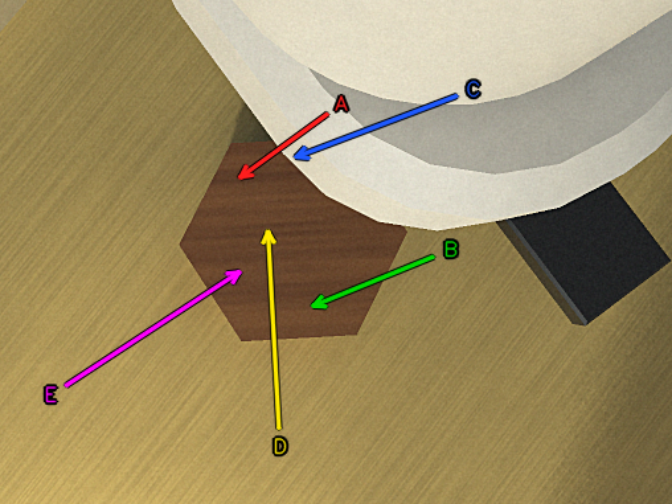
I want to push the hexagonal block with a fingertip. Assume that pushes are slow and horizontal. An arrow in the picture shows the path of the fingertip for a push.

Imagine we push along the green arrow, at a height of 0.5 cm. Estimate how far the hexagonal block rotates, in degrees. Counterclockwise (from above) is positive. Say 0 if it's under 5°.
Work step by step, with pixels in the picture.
The push goes from (432, 256) to (313, 305).
In the picture, it goes mostly left.
The center of mass is at (289, 241).
The push's line passes below the center of mass.
Pushing left, below the center of mass, turns it clockwise.
Answer: -27
